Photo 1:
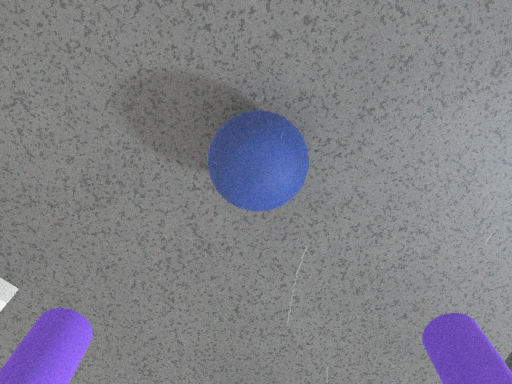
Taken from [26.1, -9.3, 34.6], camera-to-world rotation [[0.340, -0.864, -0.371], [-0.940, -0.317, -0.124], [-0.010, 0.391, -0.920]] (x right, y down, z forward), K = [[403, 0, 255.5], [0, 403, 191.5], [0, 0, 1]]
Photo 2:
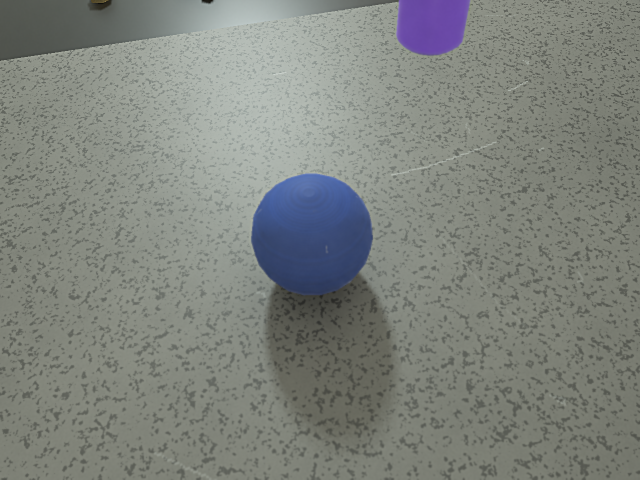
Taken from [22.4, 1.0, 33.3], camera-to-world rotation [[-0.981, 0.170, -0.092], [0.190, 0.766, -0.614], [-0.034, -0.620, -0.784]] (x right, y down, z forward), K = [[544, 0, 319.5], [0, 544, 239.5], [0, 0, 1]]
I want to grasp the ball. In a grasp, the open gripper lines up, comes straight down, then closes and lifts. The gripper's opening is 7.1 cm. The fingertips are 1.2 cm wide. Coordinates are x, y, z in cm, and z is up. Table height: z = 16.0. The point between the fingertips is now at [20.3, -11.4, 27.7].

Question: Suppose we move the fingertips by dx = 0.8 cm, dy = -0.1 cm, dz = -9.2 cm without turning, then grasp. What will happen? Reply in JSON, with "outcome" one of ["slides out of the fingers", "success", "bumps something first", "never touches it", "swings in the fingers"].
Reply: {"outcome": "success"}

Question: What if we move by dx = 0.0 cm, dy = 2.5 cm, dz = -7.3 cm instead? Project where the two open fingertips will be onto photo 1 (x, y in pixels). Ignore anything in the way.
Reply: [101, 173] and [290, 175]

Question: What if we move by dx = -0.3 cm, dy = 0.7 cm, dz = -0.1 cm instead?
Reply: [59, 323] and [383, 327]
